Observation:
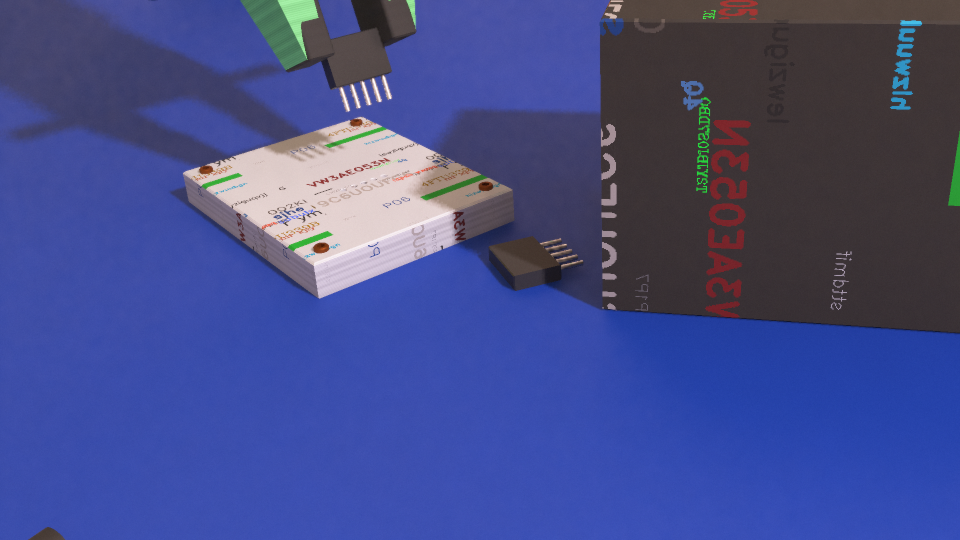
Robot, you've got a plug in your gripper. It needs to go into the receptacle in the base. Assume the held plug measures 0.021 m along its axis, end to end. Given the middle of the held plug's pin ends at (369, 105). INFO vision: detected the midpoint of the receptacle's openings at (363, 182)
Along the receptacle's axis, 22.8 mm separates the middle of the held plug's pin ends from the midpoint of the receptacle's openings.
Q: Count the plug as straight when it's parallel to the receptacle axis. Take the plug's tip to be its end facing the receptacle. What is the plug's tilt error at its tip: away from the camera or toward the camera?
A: The tip is off by 21.5° toward the camera.
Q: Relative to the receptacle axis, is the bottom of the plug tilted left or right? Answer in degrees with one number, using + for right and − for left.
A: 11.0
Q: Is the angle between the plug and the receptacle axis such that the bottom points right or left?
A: Right
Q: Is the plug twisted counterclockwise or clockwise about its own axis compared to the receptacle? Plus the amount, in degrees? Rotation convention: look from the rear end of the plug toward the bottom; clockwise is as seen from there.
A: Clockwise, 1.1°
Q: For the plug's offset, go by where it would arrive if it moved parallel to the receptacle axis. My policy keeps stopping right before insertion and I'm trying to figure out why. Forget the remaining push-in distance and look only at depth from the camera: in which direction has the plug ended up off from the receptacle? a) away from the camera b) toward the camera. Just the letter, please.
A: a
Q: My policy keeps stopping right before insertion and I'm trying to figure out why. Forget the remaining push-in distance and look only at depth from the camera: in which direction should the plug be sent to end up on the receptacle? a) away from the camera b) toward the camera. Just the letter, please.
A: b
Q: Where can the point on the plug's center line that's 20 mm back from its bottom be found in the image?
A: (347, 37)
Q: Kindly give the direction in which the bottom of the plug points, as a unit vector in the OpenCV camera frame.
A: [0.29, 0.94, 0.14]
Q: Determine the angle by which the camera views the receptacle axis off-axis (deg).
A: 66.2°
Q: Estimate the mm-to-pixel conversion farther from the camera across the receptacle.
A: 1.4
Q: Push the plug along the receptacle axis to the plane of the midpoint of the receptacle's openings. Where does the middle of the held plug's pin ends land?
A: (377, 177)
